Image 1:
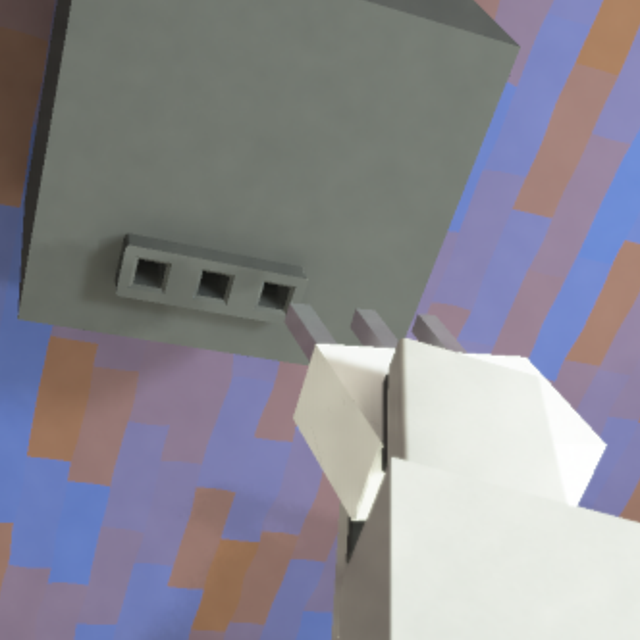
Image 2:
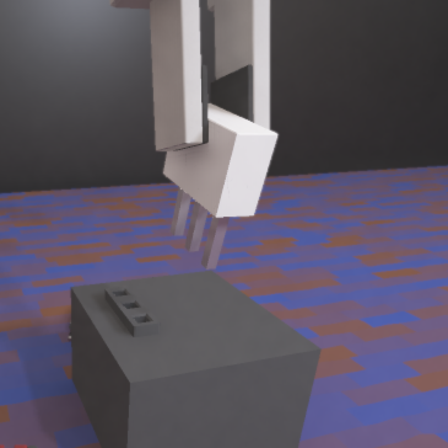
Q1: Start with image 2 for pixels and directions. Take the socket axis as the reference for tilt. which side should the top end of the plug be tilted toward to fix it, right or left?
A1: left

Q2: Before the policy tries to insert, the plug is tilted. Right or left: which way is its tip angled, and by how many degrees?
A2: Left, 6 degrees

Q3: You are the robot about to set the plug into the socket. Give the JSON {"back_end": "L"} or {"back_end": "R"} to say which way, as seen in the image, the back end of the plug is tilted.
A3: {"back_end": "R"}

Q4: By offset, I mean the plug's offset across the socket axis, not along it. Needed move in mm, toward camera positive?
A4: -11 mm

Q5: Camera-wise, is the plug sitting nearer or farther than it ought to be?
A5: nearer

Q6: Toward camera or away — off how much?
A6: 11 mm toward the camera.

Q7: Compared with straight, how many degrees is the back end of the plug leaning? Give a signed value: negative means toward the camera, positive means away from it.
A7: -7°

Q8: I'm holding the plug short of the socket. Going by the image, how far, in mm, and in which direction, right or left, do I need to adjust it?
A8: 21 mm, left

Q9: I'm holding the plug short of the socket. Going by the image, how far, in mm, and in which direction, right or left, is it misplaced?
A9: 21 mm, right

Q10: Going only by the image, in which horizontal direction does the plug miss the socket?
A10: Rightward
